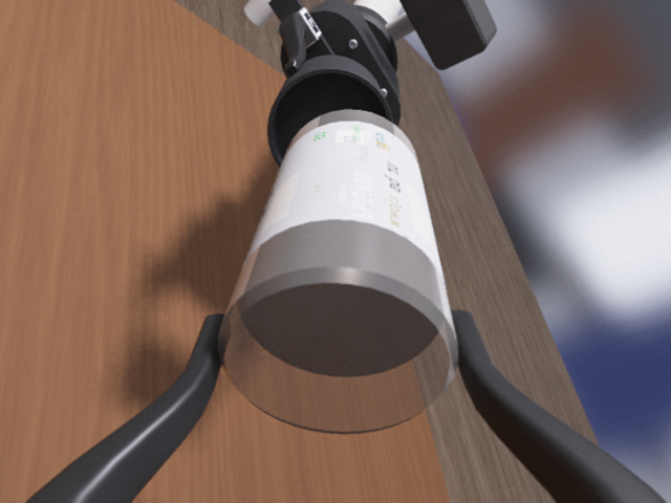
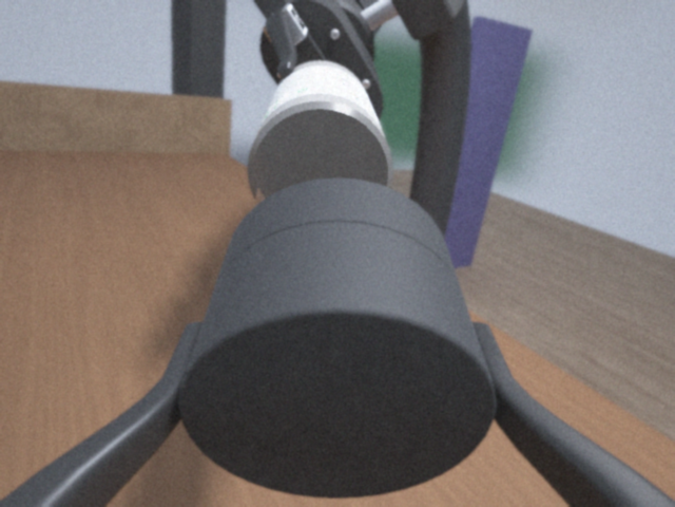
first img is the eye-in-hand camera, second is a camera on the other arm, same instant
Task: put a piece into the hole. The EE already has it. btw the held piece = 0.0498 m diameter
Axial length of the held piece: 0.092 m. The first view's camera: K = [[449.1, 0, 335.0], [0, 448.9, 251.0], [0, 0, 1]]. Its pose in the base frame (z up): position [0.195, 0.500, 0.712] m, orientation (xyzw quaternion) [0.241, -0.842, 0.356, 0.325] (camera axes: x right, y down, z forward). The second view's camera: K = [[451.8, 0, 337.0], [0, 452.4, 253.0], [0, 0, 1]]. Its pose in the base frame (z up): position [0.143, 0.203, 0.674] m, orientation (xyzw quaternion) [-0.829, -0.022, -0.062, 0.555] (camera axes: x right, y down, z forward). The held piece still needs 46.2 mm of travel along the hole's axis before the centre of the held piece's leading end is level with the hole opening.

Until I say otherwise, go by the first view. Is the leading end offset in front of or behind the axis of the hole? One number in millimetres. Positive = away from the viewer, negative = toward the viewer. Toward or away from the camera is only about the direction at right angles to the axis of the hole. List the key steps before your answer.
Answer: The first view: leading end at (350, 174), hole at (330, 135)
The second view: leading end at (320, 178), hole at (337, 277)
Let g be the gap along the axis, d the offset away from the first view's camera, and s the offset to the right in the first view
s ≈ 7.5 mm
In the first view it looks 14.0 mm out along the axis: 0.27 g + 0.96 d - 0.06 s = 14.0
In the second view it looks 33.4 mm out along the axis: 0.64 g - 0.41 d + 0.65 s = 33.4
Solving: g = 45.9 mm, d = 2.1 mm
So: 2.1
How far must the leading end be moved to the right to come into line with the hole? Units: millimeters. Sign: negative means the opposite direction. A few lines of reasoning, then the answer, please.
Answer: Leading end at (350, 174), hole at (330, 135)
Gap along the axis ≈ 46.2 mm
Pushed straight in, it lands at (347, 138)
Its miss has a component of 16.2 px to the right
Scale that way ≈ 2.18 px/mm
Offset = 16.2 / 2.18 = 7.4 mm
So: -7.4
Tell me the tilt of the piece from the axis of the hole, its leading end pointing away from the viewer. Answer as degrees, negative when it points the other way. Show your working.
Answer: If it were straight, the piece would be seen about 21° from end-on
It's seen about 26° from end-on
Its back end leans 26 - 21 = 5° away from the viewer, so its leading end points toward the viewer
So: -5
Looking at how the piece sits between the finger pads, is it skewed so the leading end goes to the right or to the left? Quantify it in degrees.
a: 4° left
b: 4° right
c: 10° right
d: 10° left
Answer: b
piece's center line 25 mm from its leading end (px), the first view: (347, 208)
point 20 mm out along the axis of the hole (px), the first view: (330, 148)
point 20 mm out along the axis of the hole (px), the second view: (337, 234)
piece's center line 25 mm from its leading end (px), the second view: (320, 154)
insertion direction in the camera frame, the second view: [0.00, 0.59, -0.80]
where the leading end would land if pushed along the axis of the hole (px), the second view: (315, 261)
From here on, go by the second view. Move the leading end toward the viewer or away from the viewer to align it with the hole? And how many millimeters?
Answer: 5.0 mm away
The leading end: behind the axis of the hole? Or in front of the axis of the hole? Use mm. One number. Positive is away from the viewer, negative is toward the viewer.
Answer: -5.0
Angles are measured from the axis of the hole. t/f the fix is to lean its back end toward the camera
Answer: true
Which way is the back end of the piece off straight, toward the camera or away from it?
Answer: Away from the camera, by 6°.
